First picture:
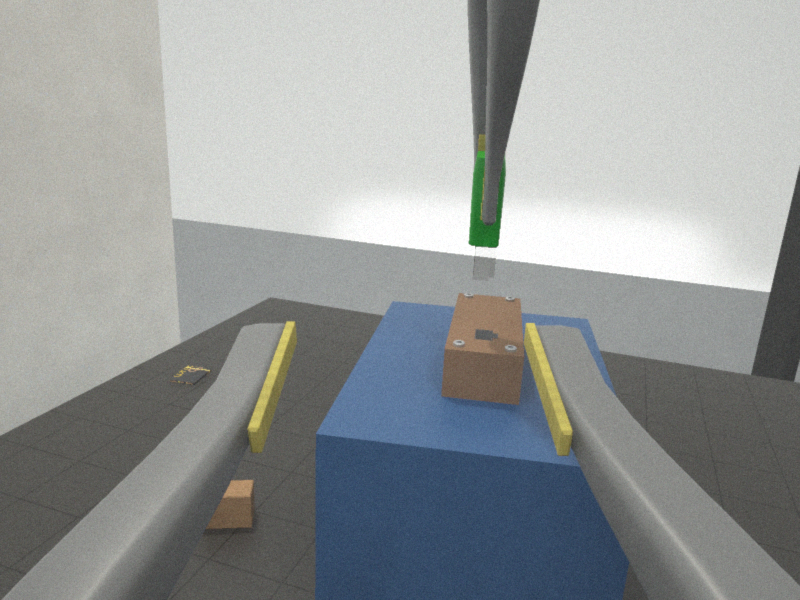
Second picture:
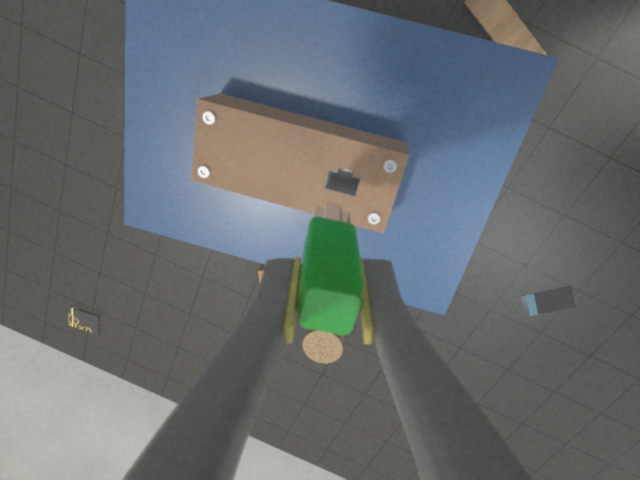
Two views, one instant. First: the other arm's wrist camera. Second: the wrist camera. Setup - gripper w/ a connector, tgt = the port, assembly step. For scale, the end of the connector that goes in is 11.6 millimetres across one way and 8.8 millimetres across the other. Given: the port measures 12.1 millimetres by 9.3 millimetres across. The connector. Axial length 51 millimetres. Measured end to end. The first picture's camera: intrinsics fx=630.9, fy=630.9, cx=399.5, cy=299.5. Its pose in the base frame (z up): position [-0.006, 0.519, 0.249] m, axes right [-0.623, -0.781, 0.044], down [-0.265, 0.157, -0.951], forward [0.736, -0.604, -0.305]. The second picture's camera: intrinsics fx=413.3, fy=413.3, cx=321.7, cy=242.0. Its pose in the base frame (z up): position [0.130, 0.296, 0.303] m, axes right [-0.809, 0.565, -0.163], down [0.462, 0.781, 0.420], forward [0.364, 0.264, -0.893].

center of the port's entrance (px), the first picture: [483, 334]
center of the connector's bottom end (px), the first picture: [481, 274]
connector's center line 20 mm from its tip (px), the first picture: [484, 230]
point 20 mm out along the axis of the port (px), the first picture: [487, 291]
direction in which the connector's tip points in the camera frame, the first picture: [-0.02, 0.90, 0.44]
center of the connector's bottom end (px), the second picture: [329, 217]
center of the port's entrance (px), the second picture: [342, 183]
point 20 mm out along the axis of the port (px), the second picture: [335, 200]
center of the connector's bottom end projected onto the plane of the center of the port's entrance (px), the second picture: [340, 192]
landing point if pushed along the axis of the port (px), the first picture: [476, 334]
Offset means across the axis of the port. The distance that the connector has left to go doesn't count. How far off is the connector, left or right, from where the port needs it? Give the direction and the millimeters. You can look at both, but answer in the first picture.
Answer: 3.5 mm left
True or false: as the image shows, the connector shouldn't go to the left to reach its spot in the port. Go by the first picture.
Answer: True
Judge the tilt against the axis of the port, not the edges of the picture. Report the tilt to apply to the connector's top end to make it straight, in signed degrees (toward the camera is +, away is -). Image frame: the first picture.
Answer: -8.6°
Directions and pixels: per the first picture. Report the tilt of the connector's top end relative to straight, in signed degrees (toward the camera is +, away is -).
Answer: +8.6°
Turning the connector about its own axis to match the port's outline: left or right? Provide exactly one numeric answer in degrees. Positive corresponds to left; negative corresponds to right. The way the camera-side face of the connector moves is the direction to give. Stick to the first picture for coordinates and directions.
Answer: 0.3
